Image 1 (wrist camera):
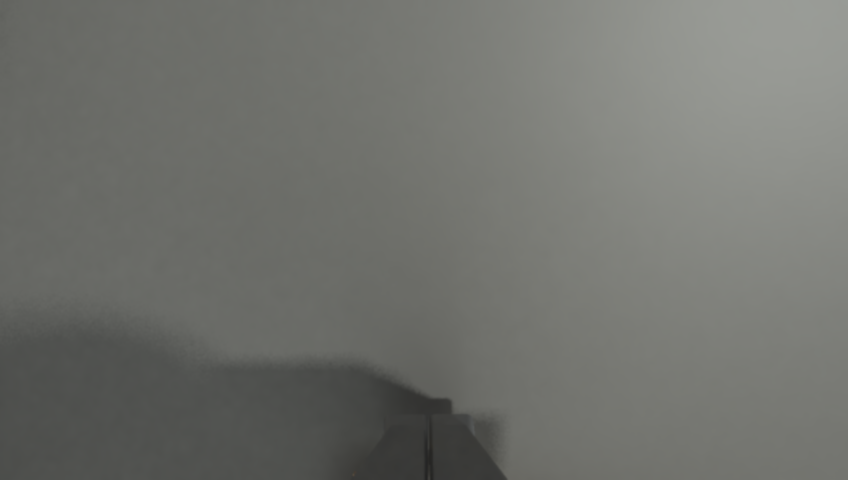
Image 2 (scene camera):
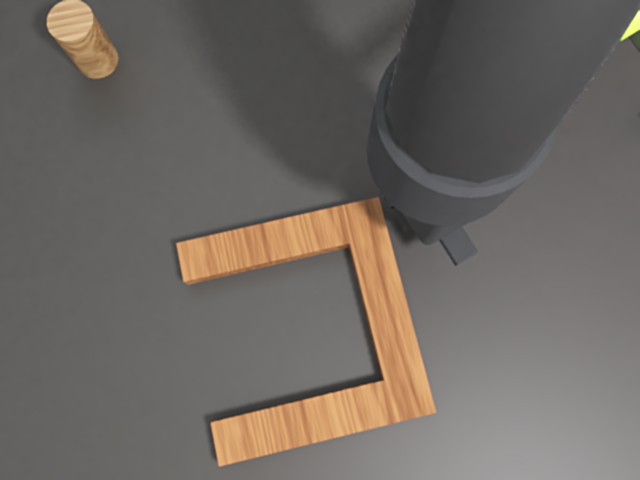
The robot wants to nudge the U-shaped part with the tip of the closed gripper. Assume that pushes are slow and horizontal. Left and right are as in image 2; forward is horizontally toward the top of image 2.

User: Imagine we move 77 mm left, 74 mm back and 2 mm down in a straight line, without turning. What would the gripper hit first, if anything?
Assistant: The U-shaped part
